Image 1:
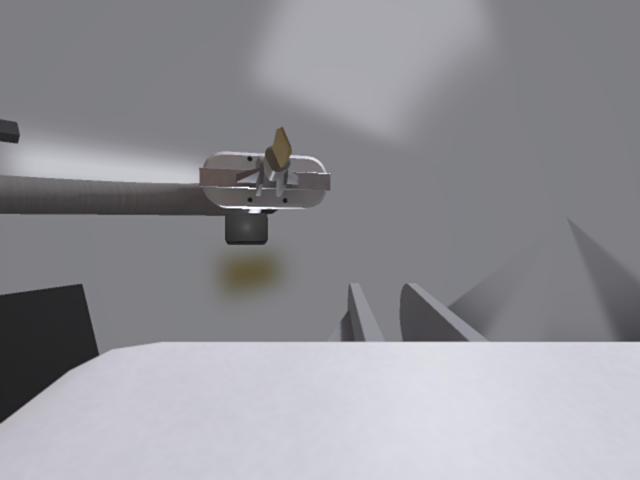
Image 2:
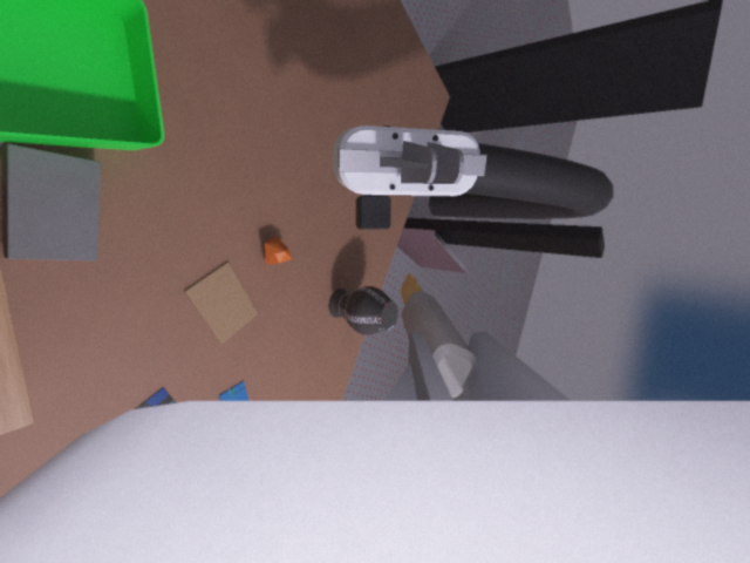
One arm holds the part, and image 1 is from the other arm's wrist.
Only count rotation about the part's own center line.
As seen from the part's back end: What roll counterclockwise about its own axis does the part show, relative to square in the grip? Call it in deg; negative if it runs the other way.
-25

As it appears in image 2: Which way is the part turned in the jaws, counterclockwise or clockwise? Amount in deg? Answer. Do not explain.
Clockwise, 25°

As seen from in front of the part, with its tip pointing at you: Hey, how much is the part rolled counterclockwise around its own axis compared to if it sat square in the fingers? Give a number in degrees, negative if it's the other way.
25
